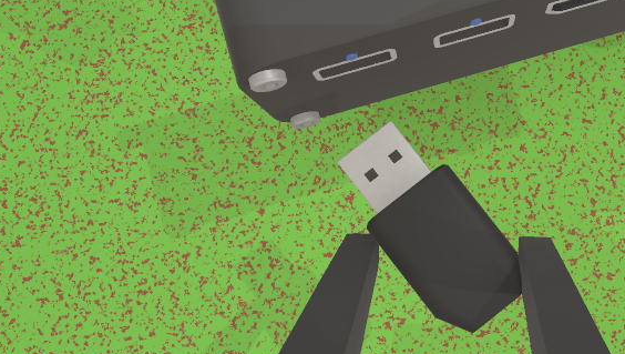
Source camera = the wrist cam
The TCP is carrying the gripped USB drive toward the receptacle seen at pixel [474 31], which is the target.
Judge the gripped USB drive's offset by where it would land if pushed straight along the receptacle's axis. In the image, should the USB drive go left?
No
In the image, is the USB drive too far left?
Yes
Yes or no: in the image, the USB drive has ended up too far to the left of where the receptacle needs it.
Yes
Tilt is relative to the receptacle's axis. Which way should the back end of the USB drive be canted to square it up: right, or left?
It should be canted left.
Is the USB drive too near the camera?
No
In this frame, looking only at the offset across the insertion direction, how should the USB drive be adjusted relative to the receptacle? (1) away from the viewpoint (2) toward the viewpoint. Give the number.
2
